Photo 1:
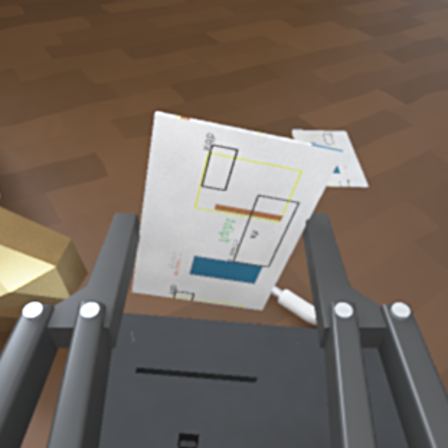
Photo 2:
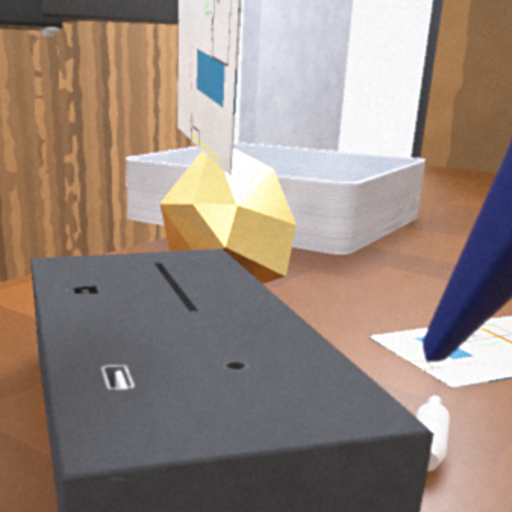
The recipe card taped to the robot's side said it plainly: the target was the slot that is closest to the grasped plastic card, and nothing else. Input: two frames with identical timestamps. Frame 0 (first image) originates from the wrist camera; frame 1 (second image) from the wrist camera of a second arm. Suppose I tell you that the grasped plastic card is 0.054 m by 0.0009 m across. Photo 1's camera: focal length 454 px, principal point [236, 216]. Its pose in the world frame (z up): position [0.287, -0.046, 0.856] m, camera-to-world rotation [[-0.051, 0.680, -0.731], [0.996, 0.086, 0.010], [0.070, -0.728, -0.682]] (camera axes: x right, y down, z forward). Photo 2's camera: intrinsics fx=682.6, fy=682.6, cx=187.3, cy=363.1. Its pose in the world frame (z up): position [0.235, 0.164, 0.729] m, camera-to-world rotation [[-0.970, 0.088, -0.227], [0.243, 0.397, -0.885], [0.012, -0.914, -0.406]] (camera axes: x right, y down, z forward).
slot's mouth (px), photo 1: [196, 375]
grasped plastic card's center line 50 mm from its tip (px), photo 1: [224, 218]

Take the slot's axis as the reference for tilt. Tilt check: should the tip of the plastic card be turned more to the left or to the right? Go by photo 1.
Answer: right

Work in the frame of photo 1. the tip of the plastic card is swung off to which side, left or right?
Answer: left
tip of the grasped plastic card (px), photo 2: [202, 149]

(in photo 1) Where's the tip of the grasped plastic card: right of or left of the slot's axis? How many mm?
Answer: right, 0.2 mm
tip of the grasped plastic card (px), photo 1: [198, 300]
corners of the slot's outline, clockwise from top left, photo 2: [153, 263], [161, 262], [198, 311], [189, 311]
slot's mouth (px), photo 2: [173, 284]
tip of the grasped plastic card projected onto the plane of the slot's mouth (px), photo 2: [199, 282]
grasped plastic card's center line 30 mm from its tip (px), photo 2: [205, 48]
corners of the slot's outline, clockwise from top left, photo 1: [136, 367], [256, 377], [256, 383], [135, 373]

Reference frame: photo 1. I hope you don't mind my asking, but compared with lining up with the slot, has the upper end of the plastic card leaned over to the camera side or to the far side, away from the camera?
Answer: Camera side

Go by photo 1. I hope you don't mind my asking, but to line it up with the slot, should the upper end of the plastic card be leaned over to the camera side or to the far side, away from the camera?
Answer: Far side
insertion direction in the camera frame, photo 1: [-0.07, 0.73, 0.68]
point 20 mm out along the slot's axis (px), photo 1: [196, 352]
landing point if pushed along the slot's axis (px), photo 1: [197, 356]
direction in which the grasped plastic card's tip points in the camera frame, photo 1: [-0.23, 0.68, 0.70]

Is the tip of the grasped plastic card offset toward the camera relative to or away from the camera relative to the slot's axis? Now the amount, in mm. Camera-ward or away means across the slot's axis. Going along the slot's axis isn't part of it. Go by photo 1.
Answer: away, 9.5 mm

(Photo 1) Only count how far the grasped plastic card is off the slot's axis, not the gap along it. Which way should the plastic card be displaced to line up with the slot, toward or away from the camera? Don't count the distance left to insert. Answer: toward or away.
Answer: toward

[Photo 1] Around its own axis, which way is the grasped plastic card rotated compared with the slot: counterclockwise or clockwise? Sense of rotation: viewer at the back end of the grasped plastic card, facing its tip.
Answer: counterclockwise
